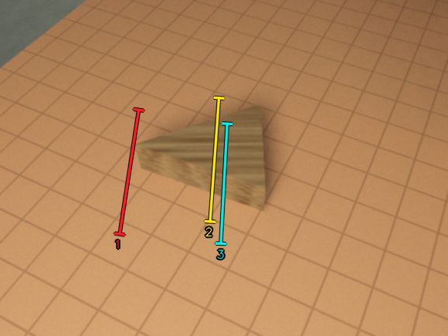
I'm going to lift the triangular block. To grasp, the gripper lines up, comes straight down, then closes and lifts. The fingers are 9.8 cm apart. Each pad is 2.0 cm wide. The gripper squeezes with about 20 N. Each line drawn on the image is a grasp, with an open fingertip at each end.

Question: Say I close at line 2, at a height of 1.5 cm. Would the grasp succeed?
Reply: Yes
